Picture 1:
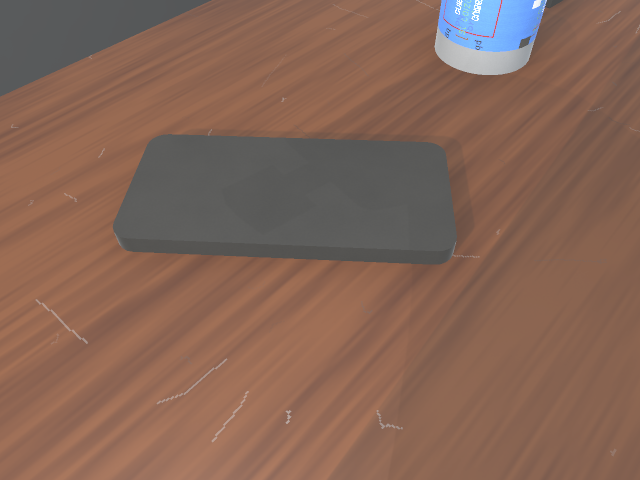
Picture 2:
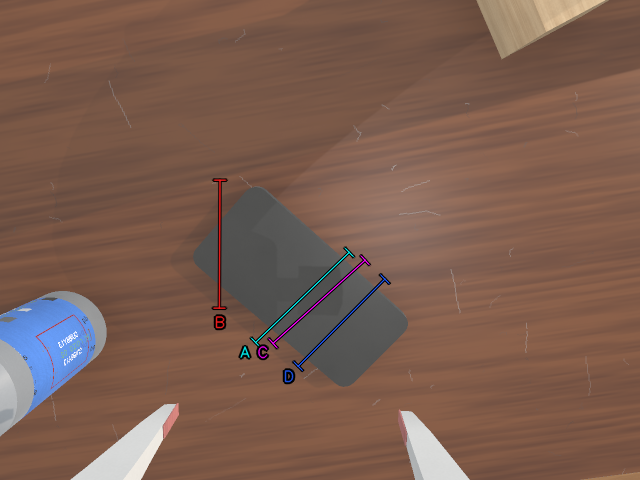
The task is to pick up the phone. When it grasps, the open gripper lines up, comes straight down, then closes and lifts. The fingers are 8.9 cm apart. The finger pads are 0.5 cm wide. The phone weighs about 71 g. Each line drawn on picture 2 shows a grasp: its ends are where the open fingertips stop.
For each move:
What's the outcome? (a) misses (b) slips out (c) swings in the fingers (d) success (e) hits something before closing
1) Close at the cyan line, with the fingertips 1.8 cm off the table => a
